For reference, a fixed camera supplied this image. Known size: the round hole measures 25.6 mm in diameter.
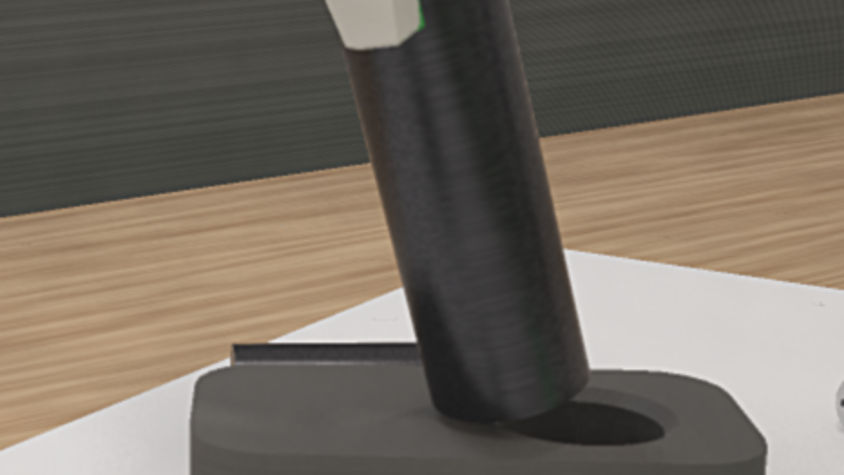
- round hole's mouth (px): (580,414)
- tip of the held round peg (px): (509,384)
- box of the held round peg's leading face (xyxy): [431, 348, 590, 422]
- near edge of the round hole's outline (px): (580,441)
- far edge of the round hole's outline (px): (580,389)
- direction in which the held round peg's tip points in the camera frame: [0.29, 0.91, 0.30]
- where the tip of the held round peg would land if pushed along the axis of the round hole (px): (508,417)
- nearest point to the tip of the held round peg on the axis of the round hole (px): (582,381)

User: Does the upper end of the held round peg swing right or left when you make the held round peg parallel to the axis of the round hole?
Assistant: right

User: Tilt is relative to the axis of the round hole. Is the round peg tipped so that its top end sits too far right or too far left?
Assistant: left

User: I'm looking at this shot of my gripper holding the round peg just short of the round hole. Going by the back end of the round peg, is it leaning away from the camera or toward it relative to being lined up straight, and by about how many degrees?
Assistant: Toward the camera, 9°

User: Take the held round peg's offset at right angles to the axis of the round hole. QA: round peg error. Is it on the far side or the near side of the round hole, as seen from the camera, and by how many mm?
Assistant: Near side, 3.9 mm

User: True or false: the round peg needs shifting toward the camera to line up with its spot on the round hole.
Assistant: False
